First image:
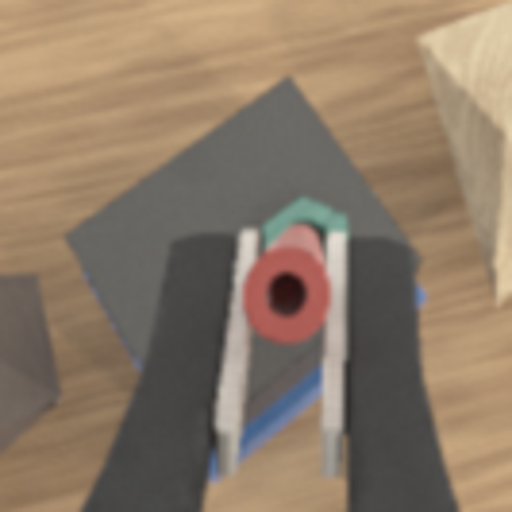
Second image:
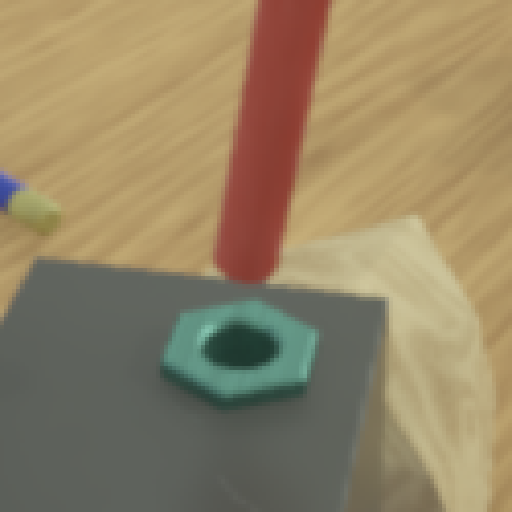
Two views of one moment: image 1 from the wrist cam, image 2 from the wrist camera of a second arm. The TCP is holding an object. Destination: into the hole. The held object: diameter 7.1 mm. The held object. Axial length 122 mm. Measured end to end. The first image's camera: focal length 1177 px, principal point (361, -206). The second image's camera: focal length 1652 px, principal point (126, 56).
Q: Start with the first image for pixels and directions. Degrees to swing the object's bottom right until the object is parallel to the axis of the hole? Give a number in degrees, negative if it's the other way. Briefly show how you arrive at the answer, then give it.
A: Bottom at (299, 246)
50 mm back along its center line: (296, 257)
If it were straight, that would be at (294, 179)
The difference has a component of 3.8 px right
At about 7.25 px/mm, that's 3.8 / 7.25 = 0.5 mm
Its back end leans asin(0.5 / 50) = 1° that way, so its bottom points left
Final answer: +1
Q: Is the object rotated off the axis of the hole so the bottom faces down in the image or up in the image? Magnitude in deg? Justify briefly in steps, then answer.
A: Bottom at (299, 246)
50 mm back along its center line: (296, 257)
If it were straight, that would be at (294, 179)
The difference has a component of 76.6 px down in the image
At about 7.6 px/mm, that's 76.6 / 7.6 = 10.1 mm
Its back end leans asin(10.1 / 50) = 12° that way, so its bottom points up in the image
Final answer: up, 12°
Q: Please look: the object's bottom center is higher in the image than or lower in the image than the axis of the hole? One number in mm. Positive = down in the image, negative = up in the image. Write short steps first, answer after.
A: Bottom at (299, 246), hole at (306, 245)
Gap along the axis ≈ 12.5 mm
Pushed straight in, it lands at (300, 258)
Its miss has a component of 12.8 px down in the image
Scale that way ≈ 5.72 px/mm
Offset = 12.8 / 5.72 = 2.2 mm
Final answer: +2.2
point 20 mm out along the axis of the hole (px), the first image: (305, 224)
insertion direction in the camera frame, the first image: [-0.03, 0.51, 0.86]
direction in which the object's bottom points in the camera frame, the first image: [-0.04, 0.33, 0.94]
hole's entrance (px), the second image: (240, 343)
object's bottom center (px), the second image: (245, 261)
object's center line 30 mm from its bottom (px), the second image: (288, 30)
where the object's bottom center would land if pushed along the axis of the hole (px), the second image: (245, 357)
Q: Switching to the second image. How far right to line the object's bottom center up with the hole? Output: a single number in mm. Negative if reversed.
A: -0.6
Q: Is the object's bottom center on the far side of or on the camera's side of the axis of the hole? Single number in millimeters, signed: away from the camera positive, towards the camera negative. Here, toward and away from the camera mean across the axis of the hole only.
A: -2.4
